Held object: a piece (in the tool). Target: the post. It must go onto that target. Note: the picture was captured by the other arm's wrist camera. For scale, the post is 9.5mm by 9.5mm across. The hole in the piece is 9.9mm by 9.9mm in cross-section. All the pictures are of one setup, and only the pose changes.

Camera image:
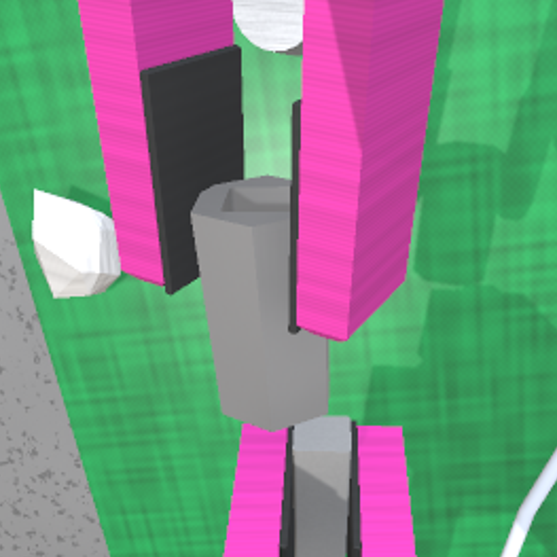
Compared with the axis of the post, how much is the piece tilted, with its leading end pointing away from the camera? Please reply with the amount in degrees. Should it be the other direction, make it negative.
-1
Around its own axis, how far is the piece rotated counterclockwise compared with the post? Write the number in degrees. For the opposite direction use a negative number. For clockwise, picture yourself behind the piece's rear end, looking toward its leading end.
-2

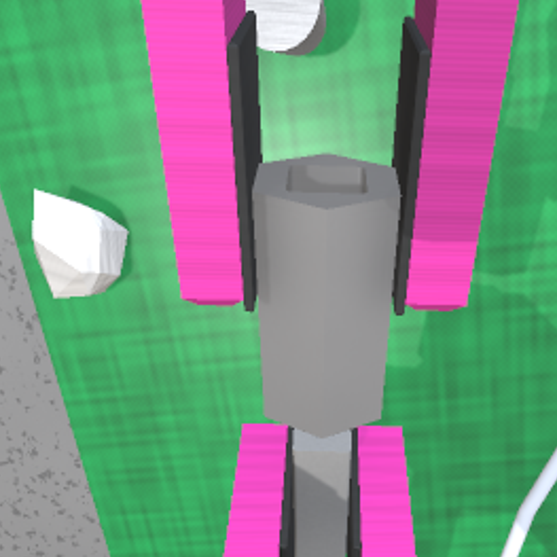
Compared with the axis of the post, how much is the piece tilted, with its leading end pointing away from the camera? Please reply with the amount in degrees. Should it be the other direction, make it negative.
0
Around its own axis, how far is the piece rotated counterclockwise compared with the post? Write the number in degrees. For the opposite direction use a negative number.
0

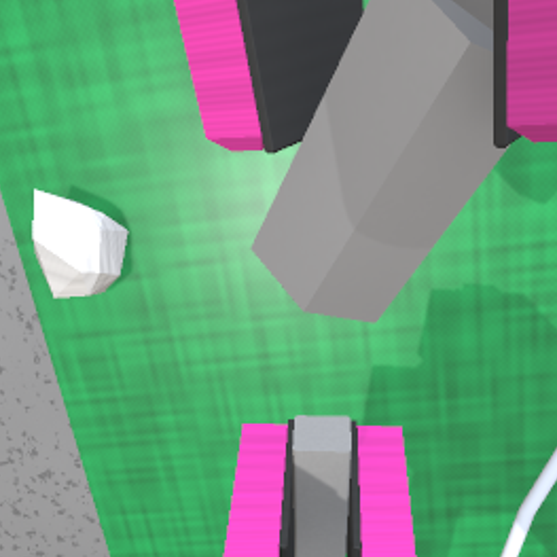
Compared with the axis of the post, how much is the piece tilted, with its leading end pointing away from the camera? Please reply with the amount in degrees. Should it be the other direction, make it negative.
16
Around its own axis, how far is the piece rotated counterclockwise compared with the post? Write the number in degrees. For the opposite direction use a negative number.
-12

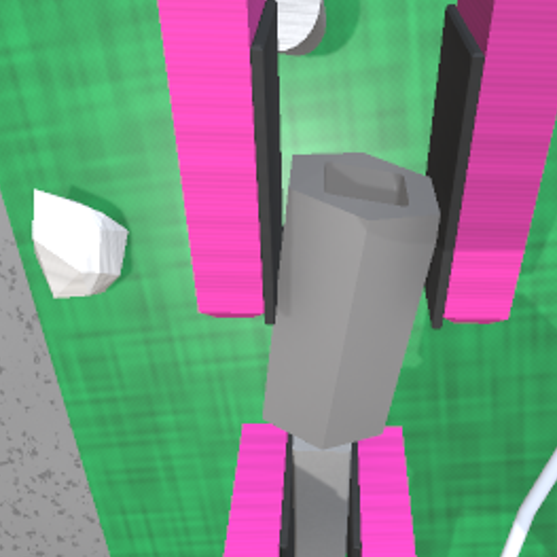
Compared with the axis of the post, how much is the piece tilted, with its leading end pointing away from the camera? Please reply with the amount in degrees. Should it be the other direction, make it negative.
2
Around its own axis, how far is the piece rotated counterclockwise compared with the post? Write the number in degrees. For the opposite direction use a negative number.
0

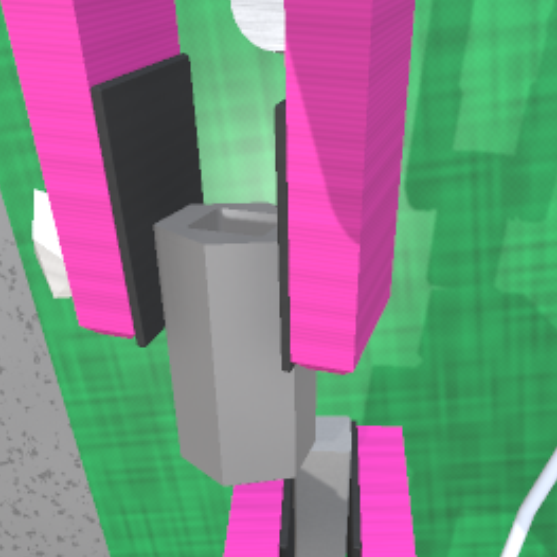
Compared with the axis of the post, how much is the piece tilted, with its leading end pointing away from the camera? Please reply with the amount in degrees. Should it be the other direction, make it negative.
-6
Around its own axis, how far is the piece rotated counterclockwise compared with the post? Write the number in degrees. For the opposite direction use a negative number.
-16

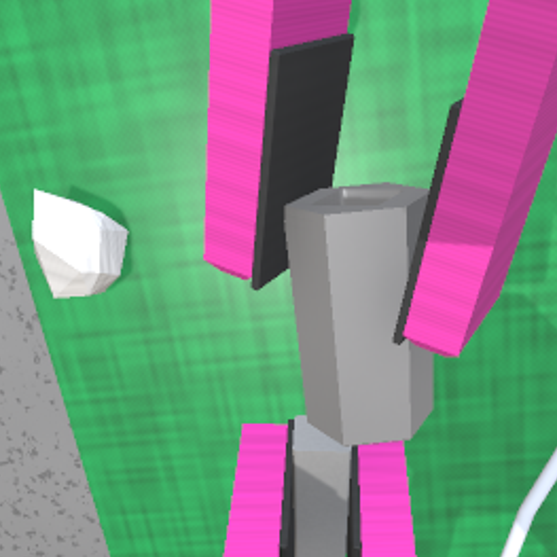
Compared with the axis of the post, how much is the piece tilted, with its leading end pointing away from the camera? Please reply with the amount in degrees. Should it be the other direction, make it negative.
-9
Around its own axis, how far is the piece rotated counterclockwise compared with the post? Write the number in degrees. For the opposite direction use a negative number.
-26

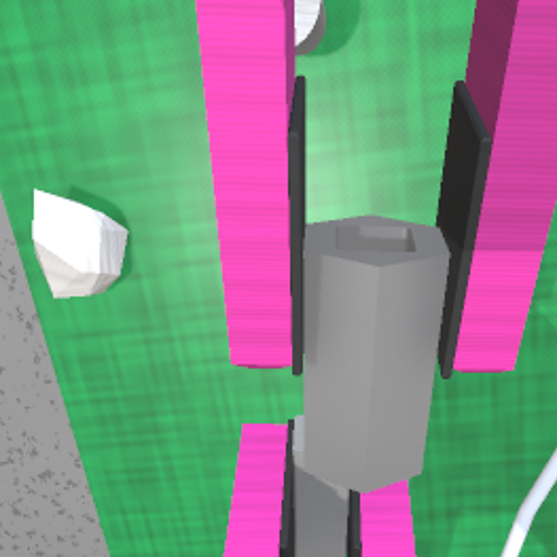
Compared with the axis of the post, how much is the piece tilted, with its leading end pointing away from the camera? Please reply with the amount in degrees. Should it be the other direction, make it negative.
-5
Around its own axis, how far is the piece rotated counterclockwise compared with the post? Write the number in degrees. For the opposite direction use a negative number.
0

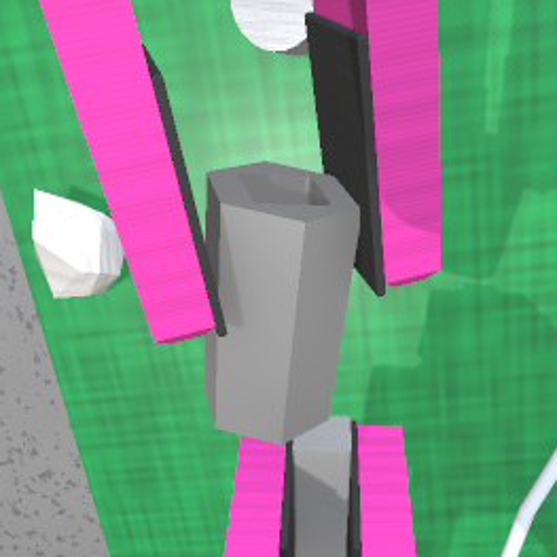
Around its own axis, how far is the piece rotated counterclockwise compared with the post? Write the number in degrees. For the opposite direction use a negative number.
17
